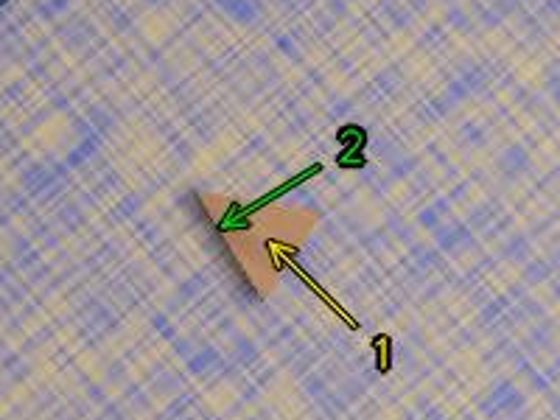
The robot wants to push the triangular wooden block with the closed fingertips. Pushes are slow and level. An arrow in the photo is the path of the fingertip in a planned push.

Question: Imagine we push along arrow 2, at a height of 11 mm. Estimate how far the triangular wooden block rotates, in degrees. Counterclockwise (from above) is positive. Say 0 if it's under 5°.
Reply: 32
